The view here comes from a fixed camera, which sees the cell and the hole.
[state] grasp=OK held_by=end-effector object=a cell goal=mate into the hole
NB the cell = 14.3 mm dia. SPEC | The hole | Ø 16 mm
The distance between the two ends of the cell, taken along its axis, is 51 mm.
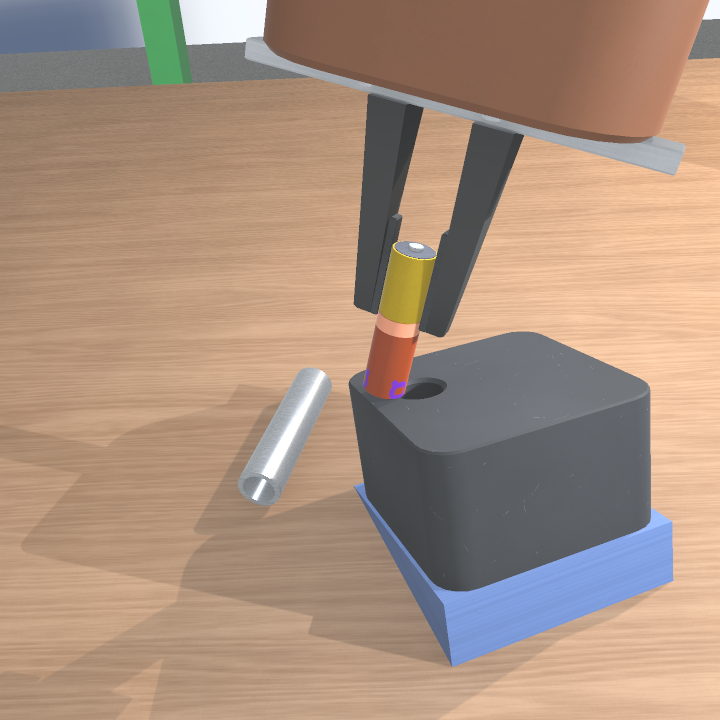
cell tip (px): [383, 388]

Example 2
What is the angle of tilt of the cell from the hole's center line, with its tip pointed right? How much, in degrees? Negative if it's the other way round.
-18

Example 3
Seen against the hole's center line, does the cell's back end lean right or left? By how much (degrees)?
right, 18°
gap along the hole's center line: 2.4 mm

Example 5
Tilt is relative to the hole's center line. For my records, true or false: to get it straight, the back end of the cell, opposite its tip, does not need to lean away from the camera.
False

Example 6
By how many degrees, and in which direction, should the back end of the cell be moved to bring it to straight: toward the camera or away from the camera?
10°, away from the camera
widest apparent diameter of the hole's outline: 47 px
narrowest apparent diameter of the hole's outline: 18 px

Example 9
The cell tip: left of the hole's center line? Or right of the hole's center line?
left
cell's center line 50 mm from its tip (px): [415, 249]
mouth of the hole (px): [419, 388]
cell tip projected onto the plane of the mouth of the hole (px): [384, 394]
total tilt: 21°
